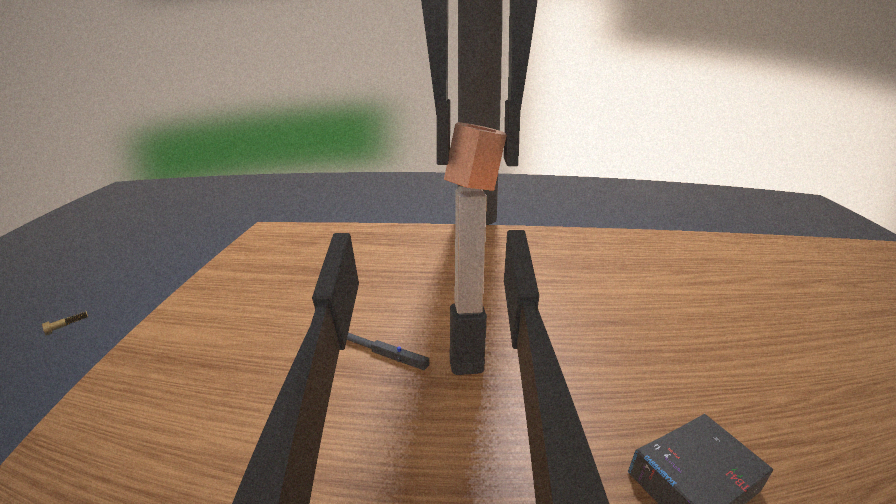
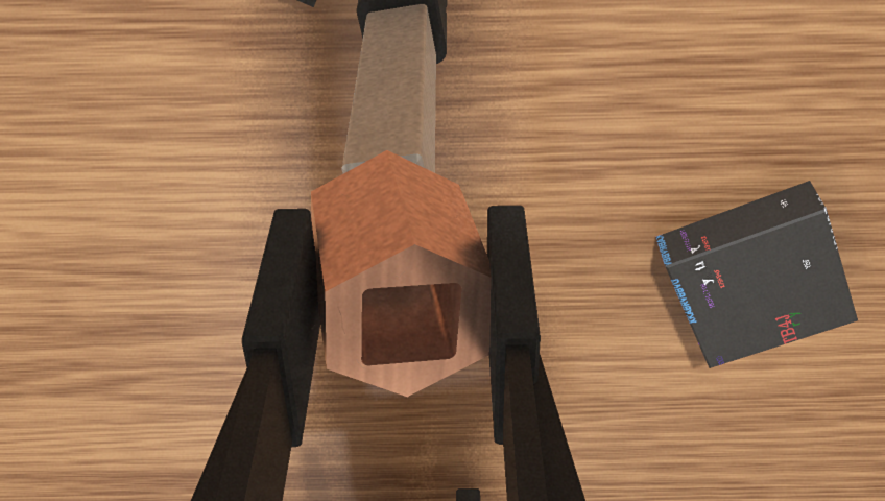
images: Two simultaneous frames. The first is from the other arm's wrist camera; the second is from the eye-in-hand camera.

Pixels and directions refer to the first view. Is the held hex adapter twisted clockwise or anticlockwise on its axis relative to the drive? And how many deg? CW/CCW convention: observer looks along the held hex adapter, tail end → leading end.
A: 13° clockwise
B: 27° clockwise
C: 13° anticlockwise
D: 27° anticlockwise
A

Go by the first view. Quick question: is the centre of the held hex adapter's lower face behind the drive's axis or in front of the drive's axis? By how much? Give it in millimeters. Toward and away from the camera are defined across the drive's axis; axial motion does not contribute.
in front, 2 mm

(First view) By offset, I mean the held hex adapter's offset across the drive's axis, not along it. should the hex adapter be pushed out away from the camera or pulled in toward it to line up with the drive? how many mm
pushed out away from the camera, 2 mm

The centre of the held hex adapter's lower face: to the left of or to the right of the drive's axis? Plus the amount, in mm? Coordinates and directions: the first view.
left, 1 mm

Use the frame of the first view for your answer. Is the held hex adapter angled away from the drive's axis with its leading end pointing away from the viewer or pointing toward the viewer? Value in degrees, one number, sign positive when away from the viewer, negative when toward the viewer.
-2

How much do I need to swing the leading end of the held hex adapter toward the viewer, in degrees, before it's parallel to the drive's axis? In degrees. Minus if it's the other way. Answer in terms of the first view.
-2
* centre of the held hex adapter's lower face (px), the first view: (469, 182)
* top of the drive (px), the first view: (470, 188)
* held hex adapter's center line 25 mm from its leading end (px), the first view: (481, 128)
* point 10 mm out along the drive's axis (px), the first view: (471, 167)
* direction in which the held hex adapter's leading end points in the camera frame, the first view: [-0.19, 0.92, 0.35]
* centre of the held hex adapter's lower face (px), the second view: (384, 223)
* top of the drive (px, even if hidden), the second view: (388, 199)
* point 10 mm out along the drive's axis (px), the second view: (385, 237)
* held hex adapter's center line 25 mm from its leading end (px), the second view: (410, 325)
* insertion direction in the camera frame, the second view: [0.00, -0.60, 0.80]
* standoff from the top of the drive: 3 mm
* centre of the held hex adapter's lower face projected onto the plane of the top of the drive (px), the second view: (385, 210)
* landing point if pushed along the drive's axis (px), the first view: (469, 189)

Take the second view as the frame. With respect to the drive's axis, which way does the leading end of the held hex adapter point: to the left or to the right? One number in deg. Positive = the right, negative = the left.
-11

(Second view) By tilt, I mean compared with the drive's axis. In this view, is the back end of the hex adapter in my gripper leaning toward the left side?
No
